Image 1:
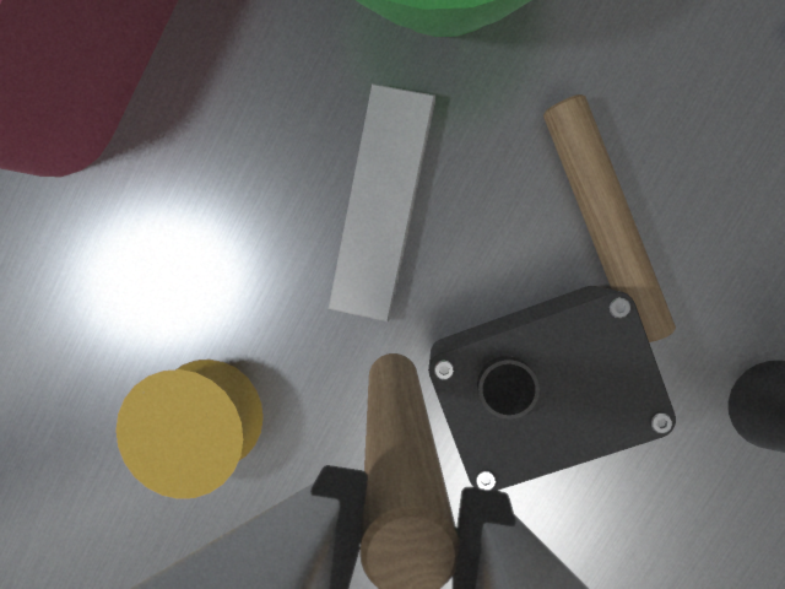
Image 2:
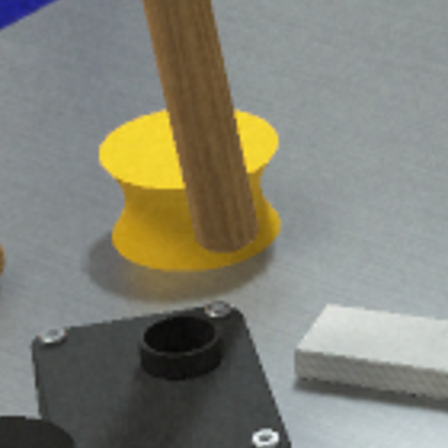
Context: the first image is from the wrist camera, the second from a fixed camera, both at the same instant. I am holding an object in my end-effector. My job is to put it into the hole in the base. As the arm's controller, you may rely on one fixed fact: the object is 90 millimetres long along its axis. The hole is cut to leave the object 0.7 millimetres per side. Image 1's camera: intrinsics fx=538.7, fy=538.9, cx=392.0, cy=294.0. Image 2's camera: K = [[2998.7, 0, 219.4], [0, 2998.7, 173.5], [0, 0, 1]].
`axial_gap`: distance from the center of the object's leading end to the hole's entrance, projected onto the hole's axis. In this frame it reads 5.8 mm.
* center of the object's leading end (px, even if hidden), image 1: (393, 376)
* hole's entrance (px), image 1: (508, 389)
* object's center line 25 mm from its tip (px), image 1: (395, 404)
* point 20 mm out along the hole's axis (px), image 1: (517, 407)
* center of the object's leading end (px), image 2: (228, 236)
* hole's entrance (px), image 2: (179, 334)
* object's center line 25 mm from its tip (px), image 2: (209, 150)
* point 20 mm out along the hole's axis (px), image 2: (171, 258)
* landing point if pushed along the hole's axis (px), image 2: (230, 257)
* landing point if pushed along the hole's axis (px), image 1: (394, 372)
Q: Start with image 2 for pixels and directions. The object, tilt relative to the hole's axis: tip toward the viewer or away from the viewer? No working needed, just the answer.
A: away
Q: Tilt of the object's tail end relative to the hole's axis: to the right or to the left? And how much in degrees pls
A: 6° left
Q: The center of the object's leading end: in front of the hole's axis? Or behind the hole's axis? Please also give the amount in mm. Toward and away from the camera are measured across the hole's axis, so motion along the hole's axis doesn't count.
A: 34 mm behind
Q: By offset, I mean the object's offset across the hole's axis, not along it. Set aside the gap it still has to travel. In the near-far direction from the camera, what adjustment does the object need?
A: Move it nearer the camera.
